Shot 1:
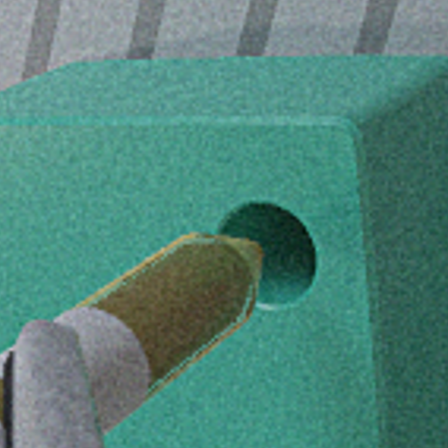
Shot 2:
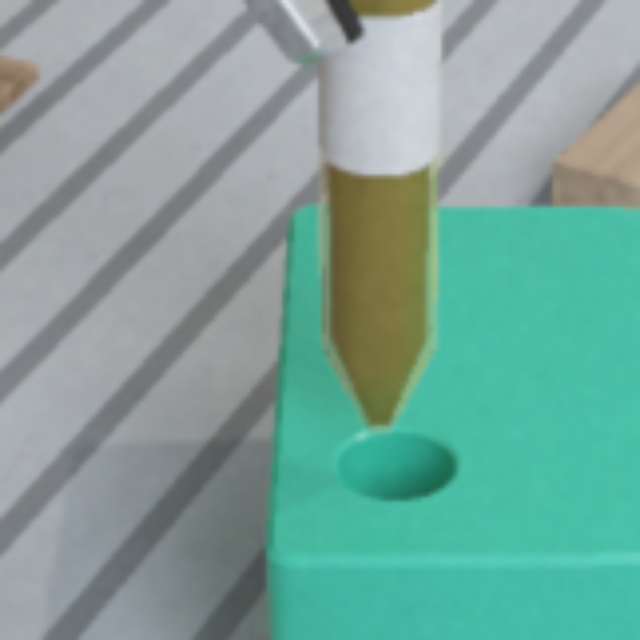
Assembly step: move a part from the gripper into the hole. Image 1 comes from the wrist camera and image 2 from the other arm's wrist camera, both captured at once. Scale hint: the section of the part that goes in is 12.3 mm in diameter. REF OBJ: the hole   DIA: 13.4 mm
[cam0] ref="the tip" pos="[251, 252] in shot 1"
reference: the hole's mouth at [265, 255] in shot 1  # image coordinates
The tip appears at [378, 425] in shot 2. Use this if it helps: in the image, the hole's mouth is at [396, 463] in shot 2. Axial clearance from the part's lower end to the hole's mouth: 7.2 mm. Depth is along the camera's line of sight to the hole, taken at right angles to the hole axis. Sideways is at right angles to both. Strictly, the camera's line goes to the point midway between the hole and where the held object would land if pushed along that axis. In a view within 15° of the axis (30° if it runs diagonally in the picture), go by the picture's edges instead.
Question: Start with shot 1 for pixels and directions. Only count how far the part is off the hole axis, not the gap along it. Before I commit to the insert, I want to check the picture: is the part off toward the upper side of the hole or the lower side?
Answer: It's off toward the upper side in the picture.

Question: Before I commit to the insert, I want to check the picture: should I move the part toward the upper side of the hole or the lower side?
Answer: Move it toward the lower side in the picture.

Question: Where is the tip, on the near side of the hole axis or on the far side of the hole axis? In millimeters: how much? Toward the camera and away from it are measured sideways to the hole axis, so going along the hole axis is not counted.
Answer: Near side, 3.1 mm

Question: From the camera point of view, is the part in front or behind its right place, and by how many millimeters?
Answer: In front, 3.1 mm

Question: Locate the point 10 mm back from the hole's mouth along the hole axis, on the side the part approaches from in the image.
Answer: [229, 281]

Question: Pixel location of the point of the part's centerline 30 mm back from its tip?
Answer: [122, 345]

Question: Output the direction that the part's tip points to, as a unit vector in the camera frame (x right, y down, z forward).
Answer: [0.57, -0.40, 0.71]

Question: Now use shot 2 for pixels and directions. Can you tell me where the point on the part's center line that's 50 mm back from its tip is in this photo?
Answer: [378, 15]

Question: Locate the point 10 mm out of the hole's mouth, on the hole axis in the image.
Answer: [395, 390]

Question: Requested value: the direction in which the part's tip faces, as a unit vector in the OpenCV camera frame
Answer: [-0.07, 0.80, 0.60]

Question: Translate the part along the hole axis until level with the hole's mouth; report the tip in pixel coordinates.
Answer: [379, 477]

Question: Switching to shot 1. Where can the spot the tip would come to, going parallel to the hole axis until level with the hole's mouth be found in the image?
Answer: [277, 234]

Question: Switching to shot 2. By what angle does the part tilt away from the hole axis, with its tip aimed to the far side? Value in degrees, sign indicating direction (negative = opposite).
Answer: -1.1
